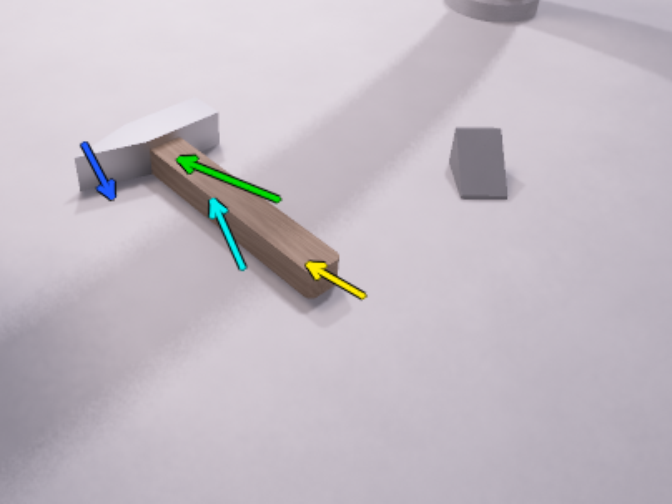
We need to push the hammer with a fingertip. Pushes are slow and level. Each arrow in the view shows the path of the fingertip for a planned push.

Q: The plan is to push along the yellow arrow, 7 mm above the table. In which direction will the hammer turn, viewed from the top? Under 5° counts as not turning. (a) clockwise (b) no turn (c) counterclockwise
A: b
